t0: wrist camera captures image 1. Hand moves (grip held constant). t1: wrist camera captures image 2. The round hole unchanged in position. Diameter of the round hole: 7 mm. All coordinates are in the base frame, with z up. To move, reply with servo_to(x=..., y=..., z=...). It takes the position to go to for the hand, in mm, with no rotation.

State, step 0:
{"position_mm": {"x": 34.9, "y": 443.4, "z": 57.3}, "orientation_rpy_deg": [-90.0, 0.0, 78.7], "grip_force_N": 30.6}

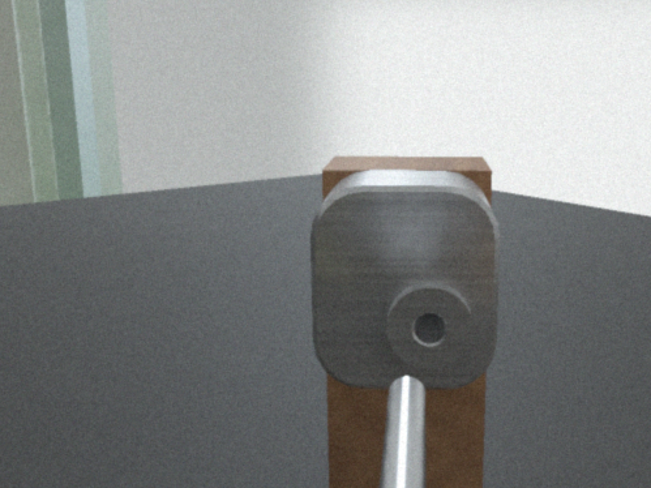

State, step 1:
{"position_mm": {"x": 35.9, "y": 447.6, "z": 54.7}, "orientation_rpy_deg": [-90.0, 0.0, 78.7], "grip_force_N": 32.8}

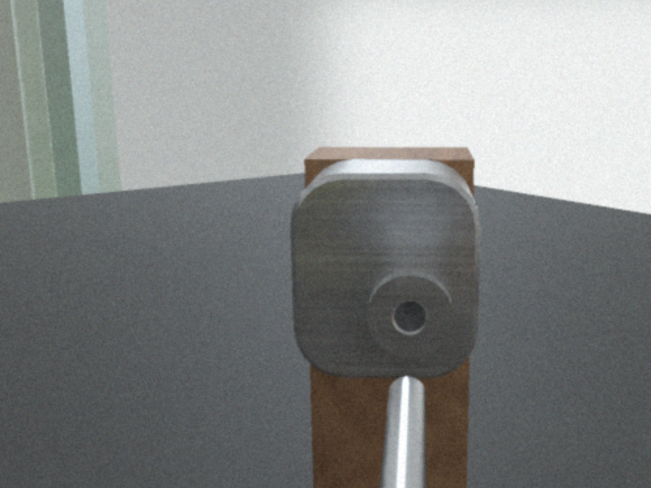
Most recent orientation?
[-90.0, 0.0, 78.7]

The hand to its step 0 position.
servo_to(x=34.9, y=443.4, z=57.3)

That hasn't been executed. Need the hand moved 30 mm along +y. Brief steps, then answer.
Now at {"x": 35.9, "y": 447.6, "z": 54.7}
Move by {"x": 0.0, "y": 30.0, "z": 0.0}
x: 35.9 + 0.0 = 35.9
y: 447.6 + 30.0 = 477.6
z: 54.7 + 0.0 = 54.7
=> servo_to(x=35.9, y=477.6, z=54.7)
